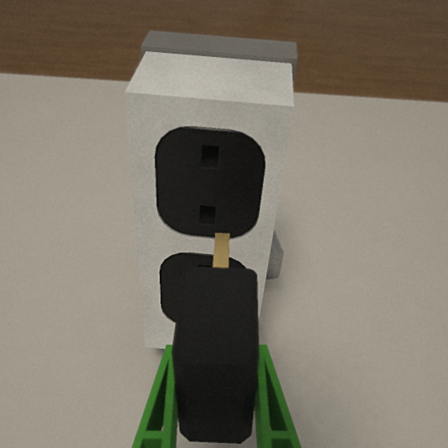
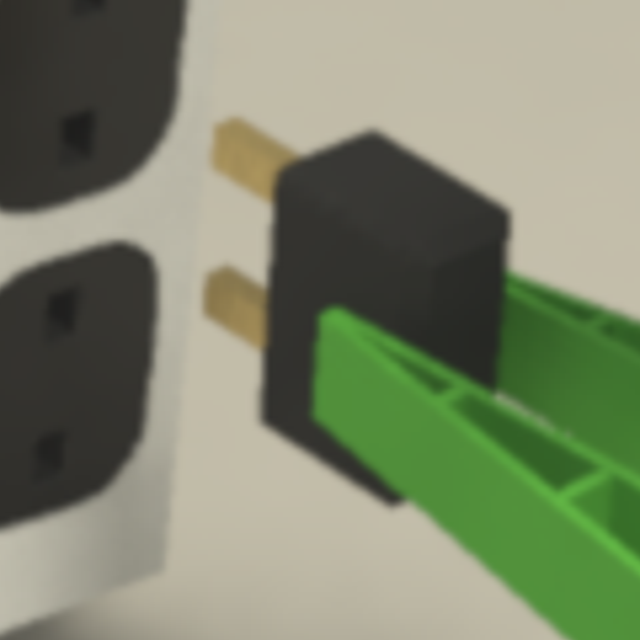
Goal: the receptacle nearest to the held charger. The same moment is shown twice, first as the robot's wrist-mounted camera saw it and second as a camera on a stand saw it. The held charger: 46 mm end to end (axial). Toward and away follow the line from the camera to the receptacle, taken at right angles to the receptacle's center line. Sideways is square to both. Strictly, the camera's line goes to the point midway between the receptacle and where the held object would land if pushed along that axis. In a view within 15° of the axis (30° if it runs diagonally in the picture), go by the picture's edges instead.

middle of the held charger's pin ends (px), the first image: (222, 268)
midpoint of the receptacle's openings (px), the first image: (208, 188)
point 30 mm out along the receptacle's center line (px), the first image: (197, 253)
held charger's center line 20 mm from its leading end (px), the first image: (219, 320)
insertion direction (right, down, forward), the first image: [0.09, -0.67, 0.74]
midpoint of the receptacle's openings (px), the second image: (84, 65)
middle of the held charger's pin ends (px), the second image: (216, 214)
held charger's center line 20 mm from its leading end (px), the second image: (321, 280)
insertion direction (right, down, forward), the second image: [-0.69, -0.43, 0.59]
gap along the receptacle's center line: 20.7 mm
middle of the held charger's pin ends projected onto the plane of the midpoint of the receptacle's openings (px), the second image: (117, 147)
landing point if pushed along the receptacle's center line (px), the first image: (227, 224)
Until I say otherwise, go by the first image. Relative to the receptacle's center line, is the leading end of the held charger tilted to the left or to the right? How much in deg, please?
3° left
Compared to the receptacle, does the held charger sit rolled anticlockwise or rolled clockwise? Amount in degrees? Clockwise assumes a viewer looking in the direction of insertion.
3° anticlockwise
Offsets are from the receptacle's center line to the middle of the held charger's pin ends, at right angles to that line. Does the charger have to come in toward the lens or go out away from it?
in
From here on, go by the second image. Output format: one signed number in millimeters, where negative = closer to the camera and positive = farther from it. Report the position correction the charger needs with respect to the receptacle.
-13.9
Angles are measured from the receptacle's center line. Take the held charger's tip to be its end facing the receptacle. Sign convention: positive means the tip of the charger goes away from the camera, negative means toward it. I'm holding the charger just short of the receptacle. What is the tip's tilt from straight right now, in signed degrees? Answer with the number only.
-2
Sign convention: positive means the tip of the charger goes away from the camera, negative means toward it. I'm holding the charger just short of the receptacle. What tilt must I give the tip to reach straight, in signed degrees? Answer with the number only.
2
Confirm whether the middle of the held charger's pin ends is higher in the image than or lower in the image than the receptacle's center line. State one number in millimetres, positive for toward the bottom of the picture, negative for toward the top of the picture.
6.5
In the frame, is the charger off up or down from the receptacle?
down
